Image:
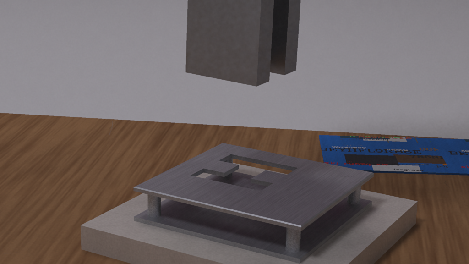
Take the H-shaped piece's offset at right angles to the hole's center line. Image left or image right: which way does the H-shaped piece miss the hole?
Image left
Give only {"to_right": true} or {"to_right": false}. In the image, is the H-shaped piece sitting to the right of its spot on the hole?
{"to_right": false}
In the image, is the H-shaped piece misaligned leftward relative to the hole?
Yes
